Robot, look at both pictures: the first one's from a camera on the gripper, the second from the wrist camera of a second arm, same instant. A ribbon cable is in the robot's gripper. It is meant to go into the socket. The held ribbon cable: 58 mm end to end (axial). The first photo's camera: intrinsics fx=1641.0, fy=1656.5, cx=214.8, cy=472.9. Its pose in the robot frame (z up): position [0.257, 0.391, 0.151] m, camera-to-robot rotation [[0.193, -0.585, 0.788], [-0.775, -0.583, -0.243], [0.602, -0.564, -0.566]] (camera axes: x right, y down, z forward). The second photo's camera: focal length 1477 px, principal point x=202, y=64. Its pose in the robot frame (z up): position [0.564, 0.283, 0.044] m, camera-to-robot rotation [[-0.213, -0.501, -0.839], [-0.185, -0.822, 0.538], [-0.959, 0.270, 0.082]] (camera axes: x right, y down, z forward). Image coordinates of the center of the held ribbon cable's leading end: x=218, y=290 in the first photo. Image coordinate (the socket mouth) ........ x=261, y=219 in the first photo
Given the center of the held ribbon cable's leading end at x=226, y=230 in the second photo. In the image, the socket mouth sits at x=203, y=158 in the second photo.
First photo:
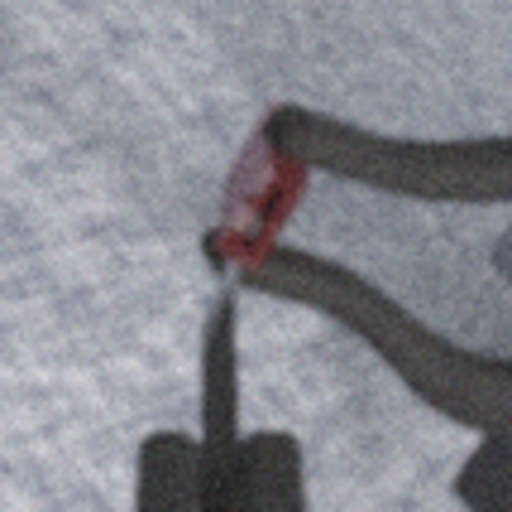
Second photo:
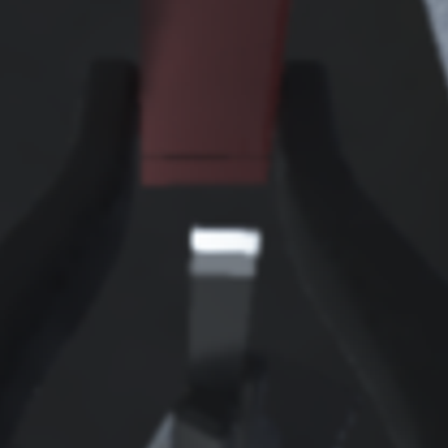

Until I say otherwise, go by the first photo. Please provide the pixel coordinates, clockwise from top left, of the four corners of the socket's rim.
x=274, y=188, x=284, y=193, x=249, y=249, x=239, y=244
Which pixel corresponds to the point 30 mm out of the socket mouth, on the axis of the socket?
x=257, y=303
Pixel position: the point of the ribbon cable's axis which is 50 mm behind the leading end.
x=220, y=505
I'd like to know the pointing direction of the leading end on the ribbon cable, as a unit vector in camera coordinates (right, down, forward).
[0.00, -0.45, 0.89]
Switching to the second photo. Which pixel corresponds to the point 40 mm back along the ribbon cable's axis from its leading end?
x=214, y=376
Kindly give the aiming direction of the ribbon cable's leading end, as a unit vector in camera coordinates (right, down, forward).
[0.03, -0.59, -0.81]
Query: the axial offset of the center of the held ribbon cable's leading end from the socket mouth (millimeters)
22.1 mm
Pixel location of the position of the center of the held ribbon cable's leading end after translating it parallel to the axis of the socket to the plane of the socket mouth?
x=235, y=132
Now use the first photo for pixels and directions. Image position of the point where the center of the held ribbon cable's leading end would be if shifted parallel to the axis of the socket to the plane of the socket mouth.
x=225, y=229
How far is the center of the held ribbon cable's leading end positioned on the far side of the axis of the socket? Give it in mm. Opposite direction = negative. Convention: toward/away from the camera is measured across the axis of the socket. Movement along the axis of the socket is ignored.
1.7
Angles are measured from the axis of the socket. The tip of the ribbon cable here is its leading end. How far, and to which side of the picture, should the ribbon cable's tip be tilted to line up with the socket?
2° to the right
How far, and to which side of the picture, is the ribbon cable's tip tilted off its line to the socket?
2° to the left
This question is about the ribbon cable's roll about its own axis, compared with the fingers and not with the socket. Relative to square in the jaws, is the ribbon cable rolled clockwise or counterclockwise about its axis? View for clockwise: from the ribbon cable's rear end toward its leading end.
Clockwise
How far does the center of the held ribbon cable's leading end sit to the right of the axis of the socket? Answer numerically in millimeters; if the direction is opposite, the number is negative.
-4.3
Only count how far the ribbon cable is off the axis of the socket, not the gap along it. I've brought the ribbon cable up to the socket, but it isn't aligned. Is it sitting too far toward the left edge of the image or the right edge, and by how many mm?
The left edge, 4.3 mm
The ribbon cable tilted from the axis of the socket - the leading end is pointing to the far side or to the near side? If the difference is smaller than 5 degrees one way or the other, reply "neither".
neither
